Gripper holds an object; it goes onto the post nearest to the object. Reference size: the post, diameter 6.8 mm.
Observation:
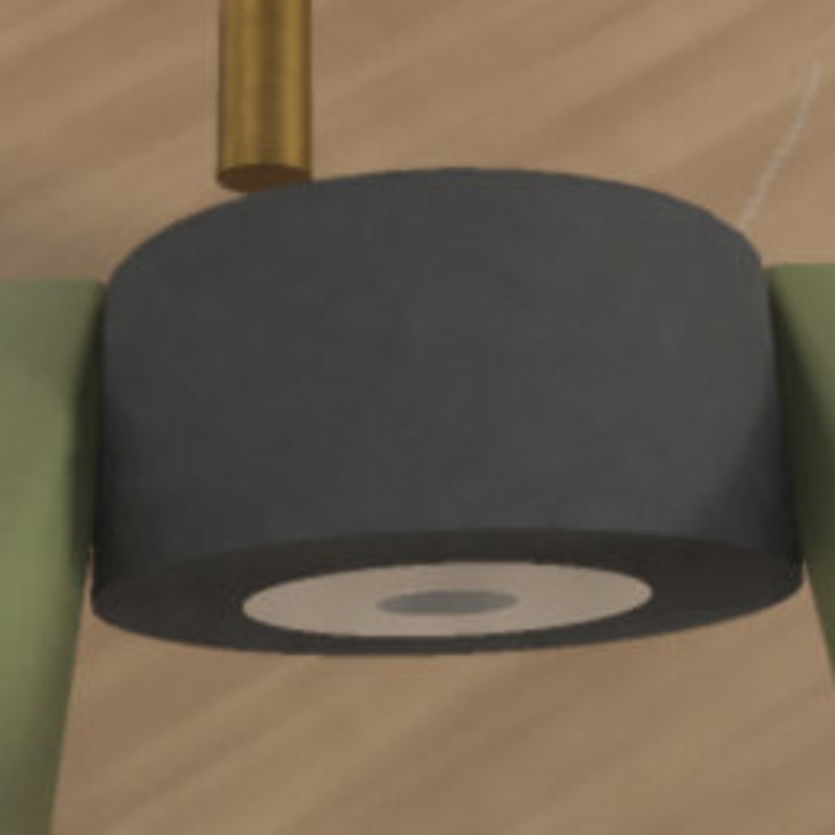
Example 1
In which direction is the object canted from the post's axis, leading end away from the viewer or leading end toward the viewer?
away
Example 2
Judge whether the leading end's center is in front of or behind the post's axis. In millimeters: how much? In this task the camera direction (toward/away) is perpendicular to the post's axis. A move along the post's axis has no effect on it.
in front, 1 mm
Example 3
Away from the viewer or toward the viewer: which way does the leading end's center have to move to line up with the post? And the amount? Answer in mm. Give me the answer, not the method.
away, 1 mm
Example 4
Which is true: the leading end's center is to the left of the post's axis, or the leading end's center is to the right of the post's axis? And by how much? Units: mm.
right, 12 mm
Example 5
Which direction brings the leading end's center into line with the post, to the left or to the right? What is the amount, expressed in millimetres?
left, 12 mm
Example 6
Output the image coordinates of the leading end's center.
(434, 288)
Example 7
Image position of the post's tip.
(264, 179)
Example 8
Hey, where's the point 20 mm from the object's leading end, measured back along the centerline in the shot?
(446, 591)
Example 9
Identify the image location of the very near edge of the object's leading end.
(448, 162)
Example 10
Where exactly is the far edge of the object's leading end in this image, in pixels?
(423, 380)
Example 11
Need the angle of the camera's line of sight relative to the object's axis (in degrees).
71°
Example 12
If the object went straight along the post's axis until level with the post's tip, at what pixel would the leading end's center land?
(430, 174)
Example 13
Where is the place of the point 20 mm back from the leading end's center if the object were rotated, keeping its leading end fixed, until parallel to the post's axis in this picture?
(444, 594)
